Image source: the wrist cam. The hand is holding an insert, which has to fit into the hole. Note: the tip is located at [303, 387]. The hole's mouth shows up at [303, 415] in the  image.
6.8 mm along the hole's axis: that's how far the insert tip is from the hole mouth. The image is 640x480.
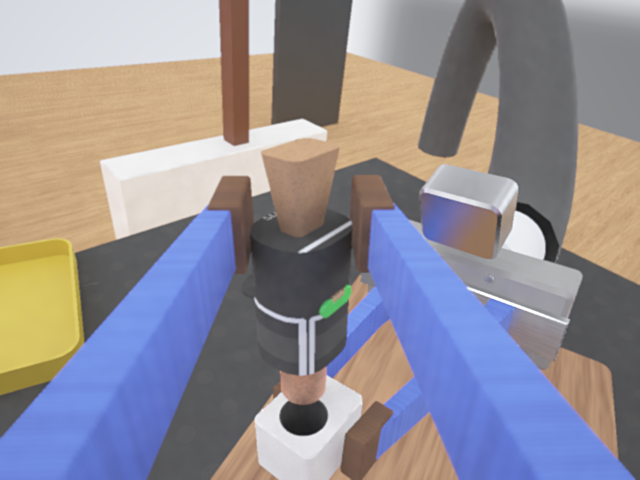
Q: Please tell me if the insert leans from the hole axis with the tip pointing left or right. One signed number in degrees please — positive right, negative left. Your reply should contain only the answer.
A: 0

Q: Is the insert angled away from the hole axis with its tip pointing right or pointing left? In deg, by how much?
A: 0°

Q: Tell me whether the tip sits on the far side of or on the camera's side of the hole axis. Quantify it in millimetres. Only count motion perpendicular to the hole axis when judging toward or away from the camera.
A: 5.2 mm to the far side

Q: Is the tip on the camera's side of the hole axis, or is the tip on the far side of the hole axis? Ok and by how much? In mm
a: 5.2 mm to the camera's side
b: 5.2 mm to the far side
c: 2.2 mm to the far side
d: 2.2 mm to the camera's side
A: b

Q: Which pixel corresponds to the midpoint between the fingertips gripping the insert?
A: [301, 206]

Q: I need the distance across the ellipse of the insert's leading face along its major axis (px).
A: 43

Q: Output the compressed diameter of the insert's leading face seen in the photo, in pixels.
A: 33

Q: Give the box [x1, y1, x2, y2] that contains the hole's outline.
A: [280, 396, 326, 435]

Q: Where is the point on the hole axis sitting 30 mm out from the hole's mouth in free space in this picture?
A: [303, 343]

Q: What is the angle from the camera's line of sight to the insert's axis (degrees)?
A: 43

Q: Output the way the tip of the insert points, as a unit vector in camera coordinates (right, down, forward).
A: [-0.01, 0.88, 0.47]

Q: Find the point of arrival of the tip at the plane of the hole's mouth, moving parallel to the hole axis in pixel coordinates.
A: [303, 402]
